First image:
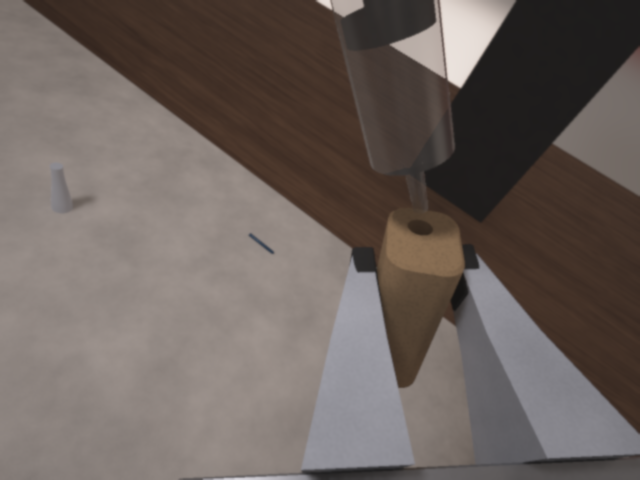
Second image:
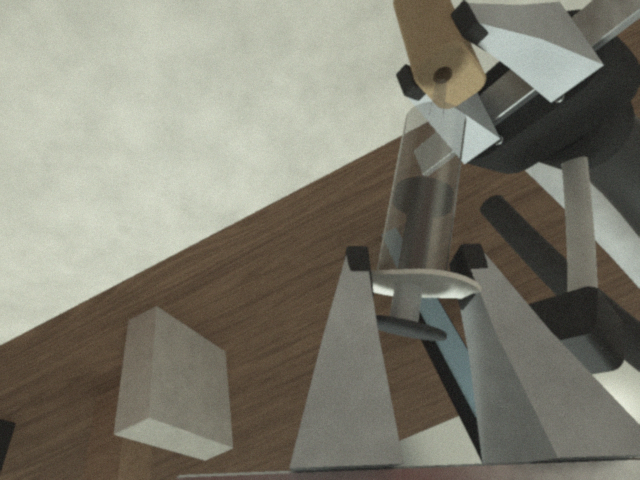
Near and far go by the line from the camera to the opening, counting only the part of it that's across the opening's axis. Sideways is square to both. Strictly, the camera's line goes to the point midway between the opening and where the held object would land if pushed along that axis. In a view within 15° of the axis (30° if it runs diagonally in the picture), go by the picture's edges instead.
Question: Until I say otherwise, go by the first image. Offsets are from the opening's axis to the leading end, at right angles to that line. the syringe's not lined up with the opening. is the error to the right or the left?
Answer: to the left

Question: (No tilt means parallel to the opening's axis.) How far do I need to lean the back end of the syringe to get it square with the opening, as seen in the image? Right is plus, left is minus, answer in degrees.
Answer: 21°

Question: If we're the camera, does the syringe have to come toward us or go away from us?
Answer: toward us
